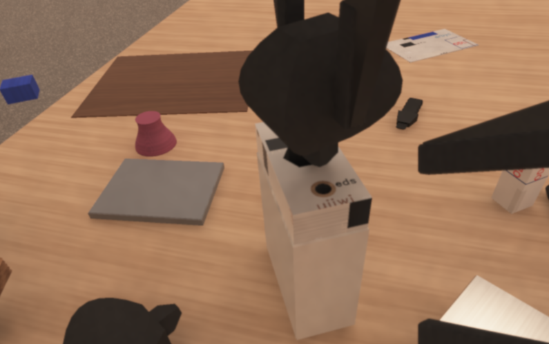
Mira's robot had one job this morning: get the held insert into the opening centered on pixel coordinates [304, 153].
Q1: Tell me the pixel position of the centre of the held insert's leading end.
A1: (319,162)
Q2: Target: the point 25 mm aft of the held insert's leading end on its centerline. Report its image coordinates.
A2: (317,103)
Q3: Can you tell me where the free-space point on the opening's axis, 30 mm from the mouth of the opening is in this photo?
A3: (304,83)
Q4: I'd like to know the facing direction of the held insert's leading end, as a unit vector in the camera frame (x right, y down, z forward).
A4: [0.10, 0.72, 0.69]
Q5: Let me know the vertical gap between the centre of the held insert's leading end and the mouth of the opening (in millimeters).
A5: 0.8
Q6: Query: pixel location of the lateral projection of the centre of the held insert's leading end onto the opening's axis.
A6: (304,152)
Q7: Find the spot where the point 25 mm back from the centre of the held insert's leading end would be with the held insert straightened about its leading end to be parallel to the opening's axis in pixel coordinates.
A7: (321,103)
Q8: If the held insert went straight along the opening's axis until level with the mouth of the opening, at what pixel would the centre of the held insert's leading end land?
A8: (319,163)
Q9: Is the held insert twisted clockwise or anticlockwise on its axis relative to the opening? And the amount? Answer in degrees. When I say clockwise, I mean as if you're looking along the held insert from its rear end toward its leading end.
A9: 13° anticlockwise
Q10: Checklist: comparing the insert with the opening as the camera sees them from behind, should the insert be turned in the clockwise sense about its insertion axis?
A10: Yes
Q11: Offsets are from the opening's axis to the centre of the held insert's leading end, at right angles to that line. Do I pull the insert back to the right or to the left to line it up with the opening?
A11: left
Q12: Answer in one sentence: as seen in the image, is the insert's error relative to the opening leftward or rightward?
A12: Its error is rightward.
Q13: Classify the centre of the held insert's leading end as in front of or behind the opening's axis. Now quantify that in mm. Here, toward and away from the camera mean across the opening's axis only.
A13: 6.4 mm in front
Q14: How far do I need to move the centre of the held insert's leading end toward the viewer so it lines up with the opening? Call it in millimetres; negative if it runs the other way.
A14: -6.4
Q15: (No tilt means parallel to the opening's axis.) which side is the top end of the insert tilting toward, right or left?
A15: left
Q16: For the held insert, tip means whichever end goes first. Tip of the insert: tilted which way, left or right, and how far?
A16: 3° to the right
